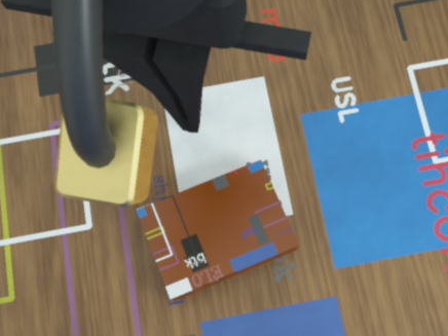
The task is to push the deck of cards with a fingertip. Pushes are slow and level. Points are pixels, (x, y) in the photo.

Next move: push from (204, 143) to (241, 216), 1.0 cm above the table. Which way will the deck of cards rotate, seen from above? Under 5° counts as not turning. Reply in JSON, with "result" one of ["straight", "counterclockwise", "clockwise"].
{"result": "clockwise"}
